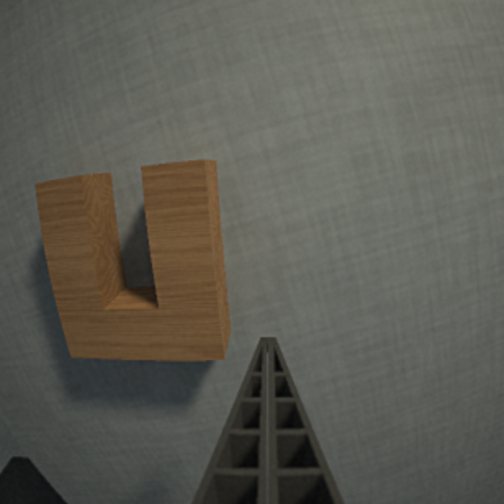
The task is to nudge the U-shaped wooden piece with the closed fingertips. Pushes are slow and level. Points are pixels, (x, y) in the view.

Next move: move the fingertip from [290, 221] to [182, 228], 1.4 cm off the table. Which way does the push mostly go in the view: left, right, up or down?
left

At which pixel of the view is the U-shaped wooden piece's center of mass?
[136, 271]

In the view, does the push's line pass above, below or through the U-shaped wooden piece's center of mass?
Above it

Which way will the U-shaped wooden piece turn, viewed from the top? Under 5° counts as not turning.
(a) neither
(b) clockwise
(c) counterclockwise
c
